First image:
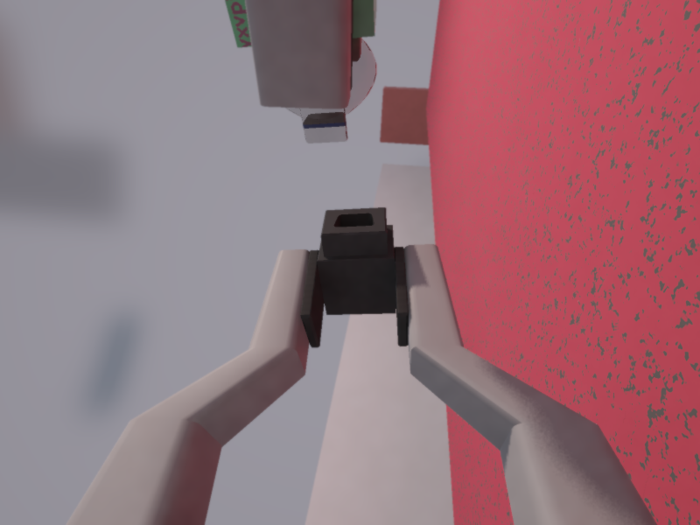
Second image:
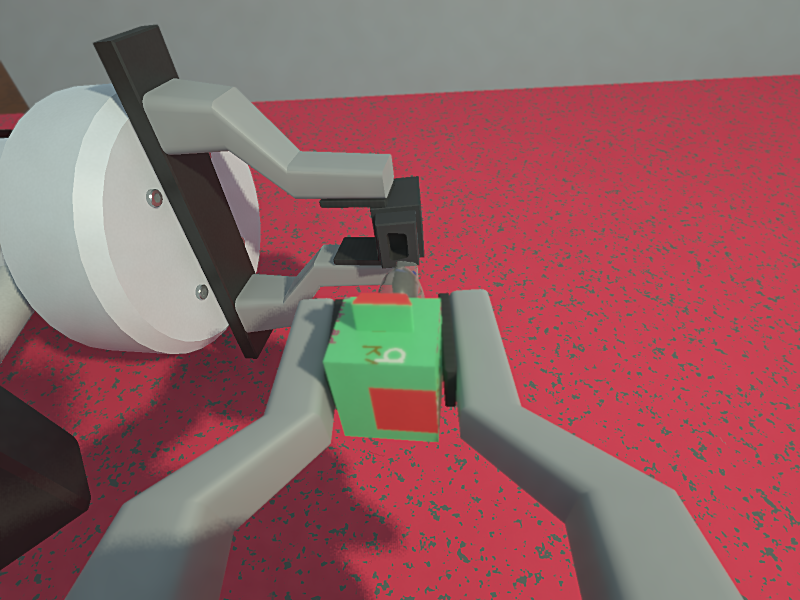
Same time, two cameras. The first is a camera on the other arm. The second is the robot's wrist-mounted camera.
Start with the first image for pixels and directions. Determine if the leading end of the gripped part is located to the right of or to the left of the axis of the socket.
Left
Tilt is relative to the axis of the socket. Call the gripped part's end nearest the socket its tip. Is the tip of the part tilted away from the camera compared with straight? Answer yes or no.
yes
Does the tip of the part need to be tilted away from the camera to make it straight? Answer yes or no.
no
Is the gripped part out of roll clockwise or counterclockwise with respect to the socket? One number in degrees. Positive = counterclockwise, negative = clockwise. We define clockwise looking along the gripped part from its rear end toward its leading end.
-1.2
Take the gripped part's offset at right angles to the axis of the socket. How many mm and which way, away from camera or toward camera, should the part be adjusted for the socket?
3.6 mm toward the camera.
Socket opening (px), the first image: x=354, y=220
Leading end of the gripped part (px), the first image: x=327, y=137
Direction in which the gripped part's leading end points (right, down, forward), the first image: [0.10, 0.71, 0.70]
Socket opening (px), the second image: x=398, y=246
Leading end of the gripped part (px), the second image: x=408, y=274
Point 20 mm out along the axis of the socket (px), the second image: x=396, y=293
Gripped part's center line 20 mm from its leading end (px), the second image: x=397, y=335
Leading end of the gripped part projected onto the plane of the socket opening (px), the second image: x=407, y=232
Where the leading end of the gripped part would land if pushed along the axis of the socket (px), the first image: x=337, y=213
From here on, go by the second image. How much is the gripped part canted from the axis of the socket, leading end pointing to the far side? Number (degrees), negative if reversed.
-1.1
